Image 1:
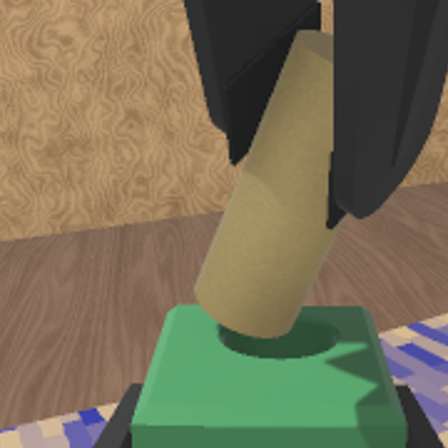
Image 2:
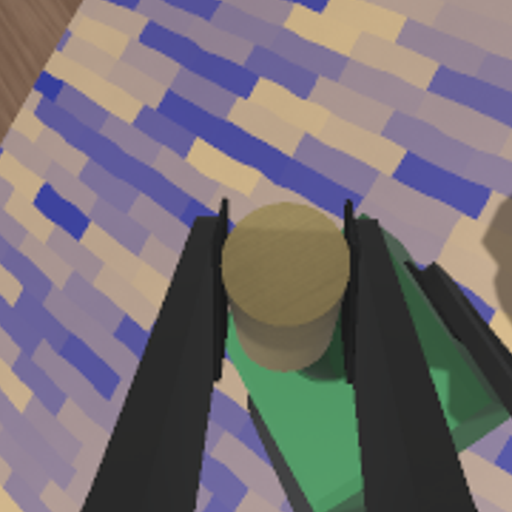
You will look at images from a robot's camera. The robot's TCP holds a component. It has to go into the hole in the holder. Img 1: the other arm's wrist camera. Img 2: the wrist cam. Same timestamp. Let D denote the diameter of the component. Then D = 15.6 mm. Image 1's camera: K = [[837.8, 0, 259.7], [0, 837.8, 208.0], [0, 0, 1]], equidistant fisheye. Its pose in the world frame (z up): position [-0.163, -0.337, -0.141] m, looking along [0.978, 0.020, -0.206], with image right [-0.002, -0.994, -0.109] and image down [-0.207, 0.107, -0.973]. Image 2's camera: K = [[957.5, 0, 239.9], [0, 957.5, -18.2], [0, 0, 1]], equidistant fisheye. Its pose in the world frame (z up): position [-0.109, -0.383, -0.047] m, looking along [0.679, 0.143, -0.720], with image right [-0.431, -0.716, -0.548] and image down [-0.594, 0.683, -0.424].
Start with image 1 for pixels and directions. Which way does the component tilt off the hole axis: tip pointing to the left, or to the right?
Left
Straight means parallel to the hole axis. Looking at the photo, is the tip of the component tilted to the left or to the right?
To the left.
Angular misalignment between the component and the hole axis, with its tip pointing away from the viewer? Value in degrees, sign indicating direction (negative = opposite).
+14.5
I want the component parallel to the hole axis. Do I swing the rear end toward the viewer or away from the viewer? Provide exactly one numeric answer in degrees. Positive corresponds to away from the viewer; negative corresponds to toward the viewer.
+14.5
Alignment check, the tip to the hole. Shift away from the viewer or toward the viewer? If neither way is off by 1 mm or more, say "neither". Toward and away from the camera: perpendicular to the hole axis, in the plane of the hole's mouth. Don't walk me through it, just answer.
Toward
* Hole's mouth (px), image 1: (279, 334)
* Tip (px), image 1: (244, 303)
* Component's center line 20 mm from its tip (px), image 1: (295, 189)
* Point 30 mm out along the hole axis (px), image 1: (280, 126)
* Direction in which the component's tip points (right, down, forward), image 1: [-0.35, 0.83, 0.43]
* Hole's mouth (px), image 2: (329, 329)
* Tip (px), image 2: (284, 324)
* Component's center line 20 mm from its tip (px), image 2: (285, 298)
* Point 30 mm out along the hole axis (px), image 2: (244, 289)
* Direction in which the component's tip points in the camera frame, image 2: [0.04, 0.52, 0.85]
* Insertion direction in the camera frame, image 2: [0.46, 0.48, 0.75]
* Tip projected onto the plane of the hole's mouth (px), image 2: (293, 328)
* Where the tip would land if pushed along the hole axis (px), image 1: (244, 325)
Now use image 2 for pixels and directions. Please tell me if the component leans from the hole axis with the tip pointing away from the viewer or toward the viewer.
Away
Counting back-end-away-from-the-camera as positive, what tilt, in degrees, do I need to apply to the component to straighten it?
23.0 degrees
